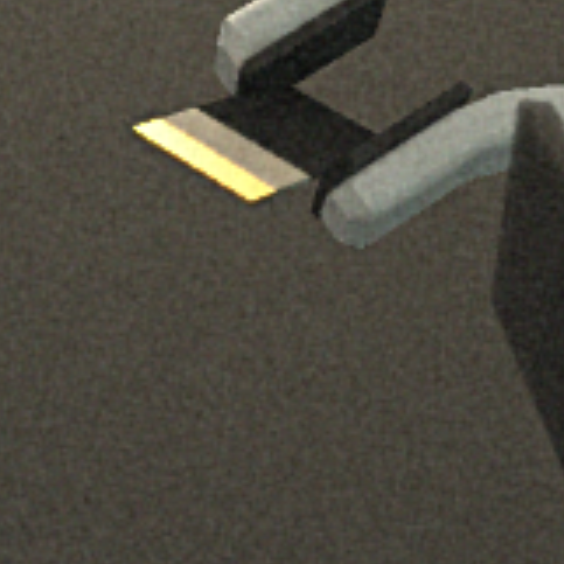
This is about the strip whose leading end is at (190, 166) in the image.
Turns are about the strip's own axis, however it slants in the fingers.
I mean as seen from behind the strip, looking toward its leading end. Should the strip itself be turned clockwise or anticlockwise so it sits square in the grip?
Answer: Anticlockwise
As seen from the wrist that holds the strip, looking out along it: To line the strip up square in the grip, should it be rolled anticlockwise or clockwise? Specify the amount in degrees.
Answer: Anticlockwise, 27.1°
